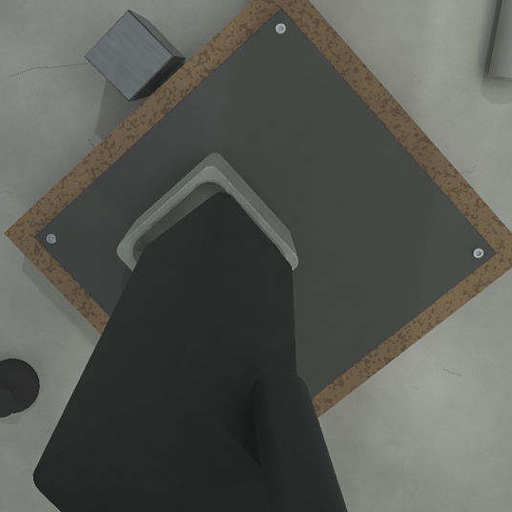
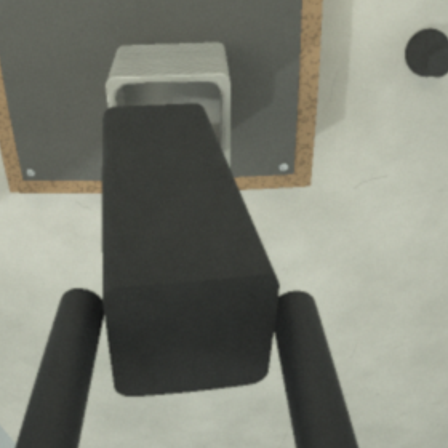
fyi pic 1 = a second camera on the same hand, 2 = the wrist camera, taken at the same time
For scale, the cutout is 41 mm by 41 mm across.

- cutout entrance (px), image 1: [206, 256]
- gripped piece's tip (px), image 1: [216, 262]
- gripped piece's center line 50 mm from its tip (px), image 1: [197, 352]
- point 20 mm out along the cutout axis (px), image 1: [203, 275]
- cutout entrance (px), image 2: [170, 131]
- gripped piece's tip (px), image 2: [155, 151]
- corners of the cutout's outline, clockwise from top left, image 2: [113, 85], [222, 81], [223, 173], [123, 175]
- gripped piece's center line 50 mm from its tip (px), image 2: [169, 229]
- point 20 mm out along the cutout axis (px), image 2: [168, 158]
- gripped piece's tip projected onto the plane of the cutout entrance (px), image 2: [157, 130]
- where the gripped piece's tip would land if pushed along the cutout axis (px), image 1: [218, 248]
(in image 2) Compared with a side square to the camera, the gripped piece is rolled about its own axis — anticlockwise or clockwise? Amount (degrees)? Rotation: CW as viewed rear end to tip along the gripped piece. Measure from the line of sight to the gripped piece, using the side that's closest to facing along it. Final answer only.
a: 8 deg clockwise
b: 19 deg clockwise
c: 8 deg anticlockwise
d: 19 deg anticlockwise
a
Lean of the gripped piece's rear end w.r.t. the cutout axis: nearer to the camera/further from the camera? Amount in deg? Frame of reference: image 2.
nearer, 5 deg
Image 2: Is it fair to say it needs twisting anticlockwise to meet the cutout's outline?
Yes
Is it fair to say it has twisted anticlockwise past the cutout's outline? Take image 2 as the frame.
No
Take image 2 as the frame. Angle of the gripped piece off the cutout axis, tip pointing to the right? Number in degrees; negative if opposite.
-7
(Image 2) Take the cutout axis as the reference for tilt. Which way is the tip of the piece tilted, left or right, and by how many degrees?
Left, 7 degrees
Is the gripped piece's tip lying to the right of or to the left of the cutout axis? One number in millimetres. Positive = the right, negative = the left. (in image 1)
3.6
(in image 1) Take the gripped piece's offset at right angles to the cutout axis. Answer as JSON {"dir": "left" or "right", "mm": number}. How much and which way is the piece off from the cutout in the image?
{"dir": "right", "mm": 3.6}
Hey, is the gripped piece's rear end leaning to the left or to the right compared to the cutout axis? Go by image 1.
left
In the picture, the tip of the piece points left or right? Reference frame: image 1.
right
